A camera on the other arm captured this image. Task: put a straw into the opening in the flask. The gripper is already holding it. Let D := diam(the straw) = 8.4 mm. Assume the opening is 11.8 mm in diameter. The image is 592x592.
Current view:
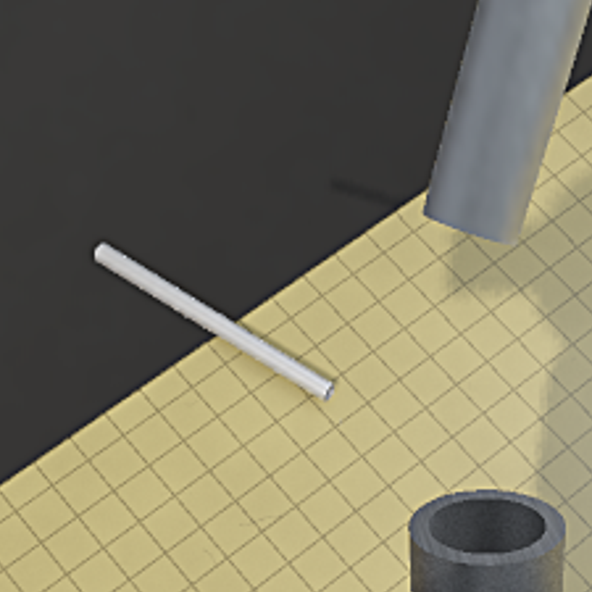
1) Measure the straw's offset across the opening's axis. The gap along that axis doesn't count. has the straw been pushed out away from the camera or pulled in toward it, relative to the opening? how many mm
pushed out away from the camera, 0.8 mm
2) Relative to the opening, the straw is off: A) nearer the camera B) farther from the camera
B
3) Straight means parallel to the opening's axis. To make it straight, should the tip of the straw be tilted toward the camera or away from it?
The tip should be tilted 7.3° away from the camera.
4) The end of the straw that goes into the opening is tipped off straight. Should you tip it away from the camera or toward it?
away
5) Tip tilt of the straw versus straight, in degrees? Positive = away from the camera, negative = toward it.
-7.3°
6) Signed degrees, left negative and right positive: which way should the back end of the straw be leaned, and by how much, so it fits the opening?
-17.3°
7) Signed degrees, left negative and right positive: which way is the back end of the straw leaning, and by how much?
+17.3°
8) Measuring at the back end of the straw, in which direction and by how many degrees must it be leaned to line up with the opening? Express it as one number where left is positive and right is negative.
+17.3°
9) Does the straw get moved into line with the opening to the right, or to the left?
right
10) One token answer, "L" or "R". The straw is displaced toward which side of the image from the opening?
L
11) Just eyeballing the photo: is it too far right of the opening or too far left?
It's too far left.
